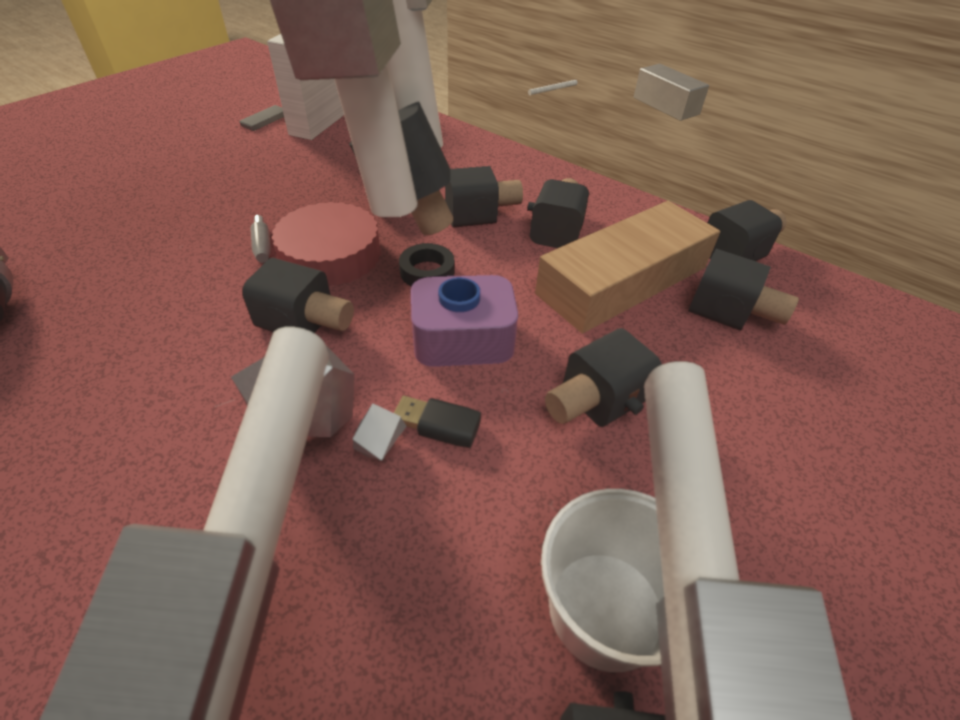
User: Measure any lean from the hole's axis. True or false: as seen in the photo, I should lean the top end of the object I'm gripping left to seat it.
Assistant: False

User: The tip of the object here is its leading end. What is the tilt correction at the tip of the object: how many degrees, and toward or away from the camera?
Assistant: 13° away from the camera

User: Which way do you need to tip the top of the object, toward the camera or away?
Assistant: toward

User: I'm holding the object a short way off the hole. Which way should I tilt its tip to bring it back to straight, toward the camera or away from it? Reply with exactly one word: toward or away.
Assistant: away

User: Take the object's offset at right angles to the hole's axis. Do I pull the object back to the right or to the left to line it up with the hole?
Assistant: right

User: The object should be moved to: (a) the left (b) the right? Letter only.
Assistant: b

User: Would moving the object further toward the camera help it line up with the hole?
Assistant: Yes

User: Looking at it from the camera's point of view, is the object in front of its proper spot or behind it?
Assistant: behind
